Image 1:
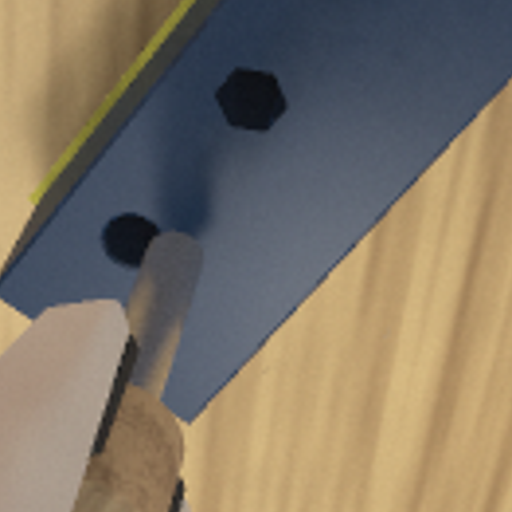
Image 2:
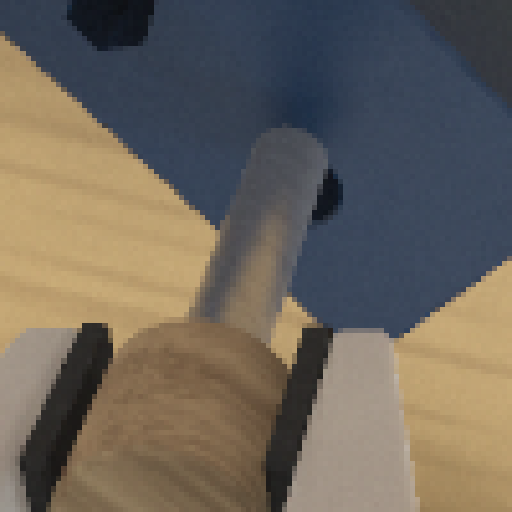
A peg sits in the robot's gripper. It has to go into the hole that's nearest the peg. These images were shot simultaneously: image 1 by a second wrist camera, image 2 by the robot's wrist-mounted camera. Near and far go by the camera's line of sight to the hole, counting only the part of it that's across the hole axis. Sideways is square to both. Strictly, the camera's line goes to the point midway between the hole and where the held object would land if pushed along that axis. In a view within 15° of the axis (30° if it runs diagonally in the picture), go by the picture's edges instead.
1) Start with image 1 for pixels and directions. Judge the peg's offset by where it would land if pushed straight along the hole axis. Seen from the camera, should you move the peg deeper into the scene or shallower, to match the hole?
Deeper
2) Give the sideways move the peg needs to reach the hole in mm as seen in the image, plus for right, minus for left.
-5.0 mm
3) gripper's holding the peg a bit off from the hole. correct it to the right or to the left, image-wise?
to the left
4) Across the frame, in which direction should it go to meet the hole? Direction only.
left
